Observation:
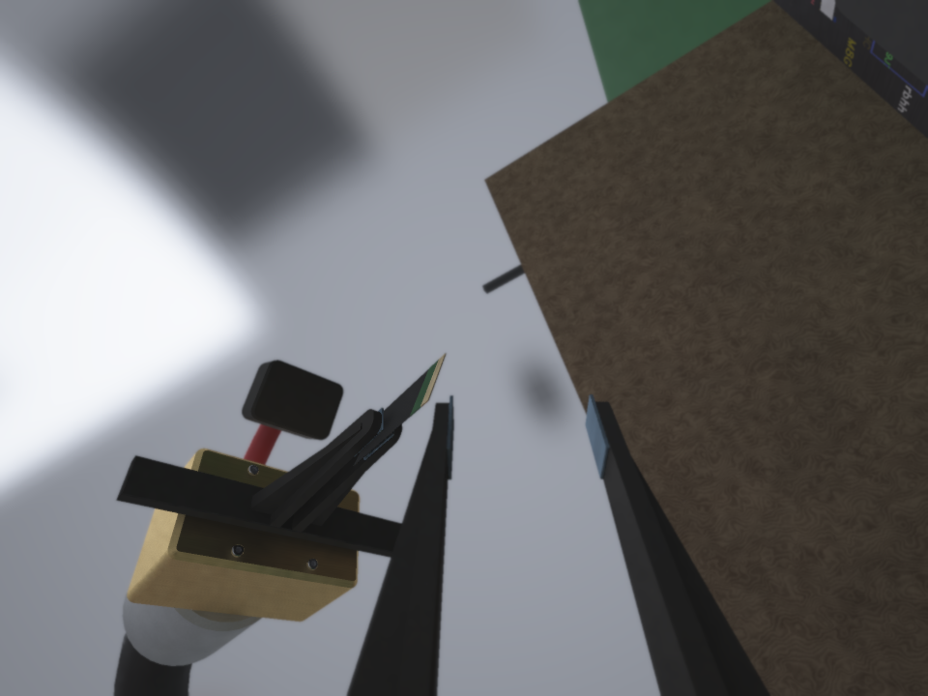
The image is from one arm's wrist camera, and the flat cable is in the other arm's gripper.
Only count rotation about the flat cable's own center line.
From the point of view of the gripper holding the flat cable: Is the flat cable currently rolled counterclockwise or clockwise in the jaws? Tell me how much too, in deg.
Counterclockwise, 21°
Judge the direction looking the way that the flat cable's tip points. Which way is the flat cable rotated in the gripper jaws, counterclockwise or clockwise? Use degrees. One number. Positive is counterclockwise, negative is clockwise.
+21
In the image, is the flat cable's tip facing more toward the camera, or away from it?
Toward
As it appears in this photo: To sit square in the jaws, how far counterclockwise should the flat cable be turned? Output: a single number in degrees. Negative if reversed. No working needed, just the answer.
+21
